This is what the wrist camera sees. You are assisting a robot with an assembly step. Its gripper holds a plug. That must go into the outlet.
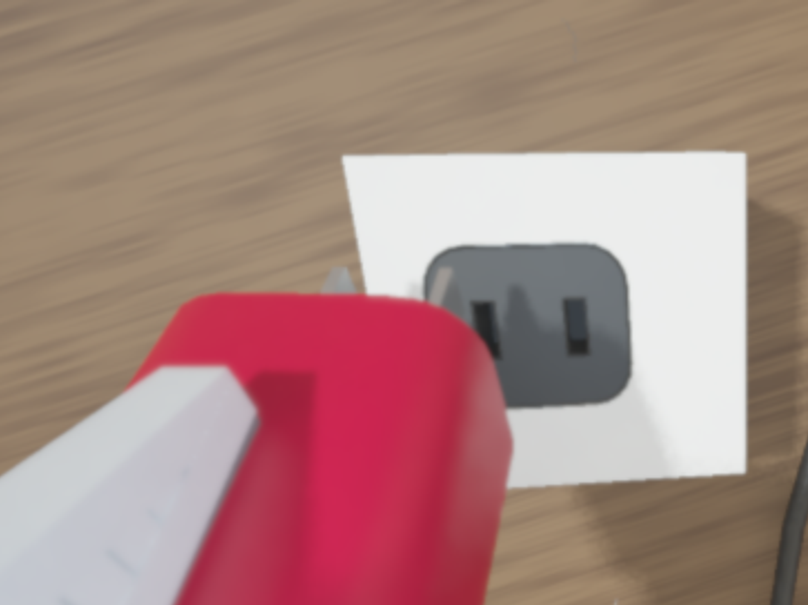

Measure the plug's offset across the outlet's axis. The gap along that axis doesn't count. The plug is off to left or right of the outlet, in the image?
Left
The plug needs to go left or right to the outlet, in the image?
Right
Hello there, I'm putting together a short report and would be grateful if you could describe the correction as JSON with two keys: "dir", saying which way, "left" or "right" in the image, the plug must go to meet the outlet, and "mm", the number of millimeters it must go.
{"dir": "right", "mm": 14.5}
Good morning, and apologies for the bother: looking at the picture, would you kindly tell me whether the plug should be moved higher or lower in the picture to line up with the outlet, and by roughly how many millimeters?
Lower, by 6.3 mm
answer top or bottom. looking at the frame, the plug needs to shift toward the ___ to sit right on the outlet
bottom
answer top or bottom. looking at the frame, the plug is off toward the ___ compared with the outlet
top
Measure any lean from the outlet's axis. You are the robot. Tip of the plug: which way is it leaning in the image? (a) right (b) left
a
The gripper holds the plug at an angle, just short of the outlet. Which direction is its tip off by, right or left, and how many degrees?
Right, 7 degrees
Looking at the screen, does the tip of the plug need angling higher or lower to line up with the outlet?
Lower
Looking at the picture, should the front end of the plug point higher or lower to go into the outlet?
lower
